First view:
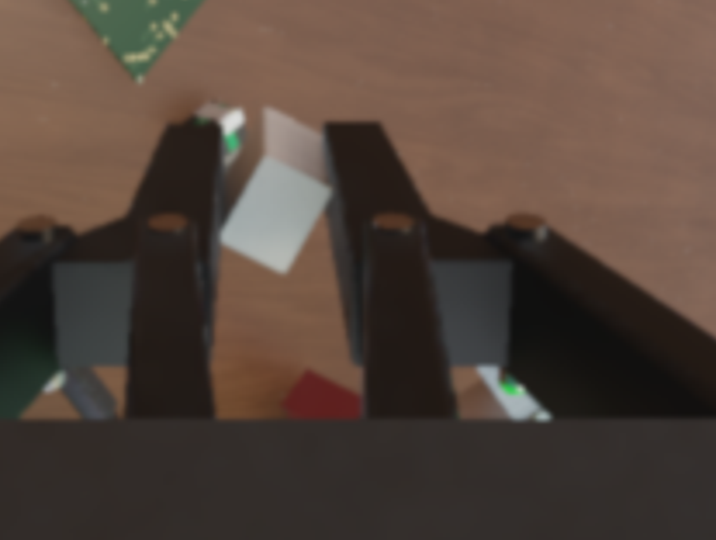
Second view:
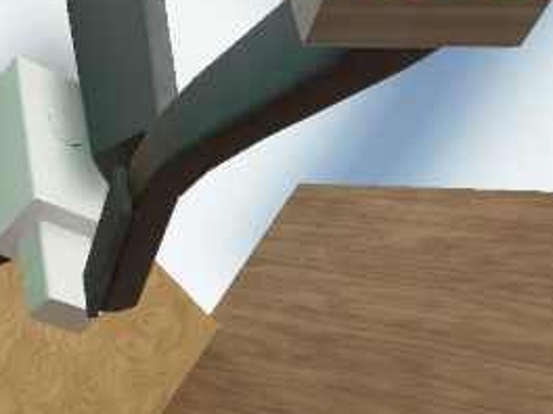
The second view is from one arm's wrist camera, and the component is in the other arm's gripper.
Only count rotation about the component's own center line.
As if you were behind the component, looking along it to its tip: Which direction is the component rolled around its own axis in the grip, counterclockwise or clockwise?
Clockwise
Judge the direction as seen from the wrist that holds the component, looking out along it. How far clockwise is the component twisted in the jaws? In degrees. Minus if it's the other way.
28
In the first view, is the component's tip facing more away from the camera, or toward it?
Away
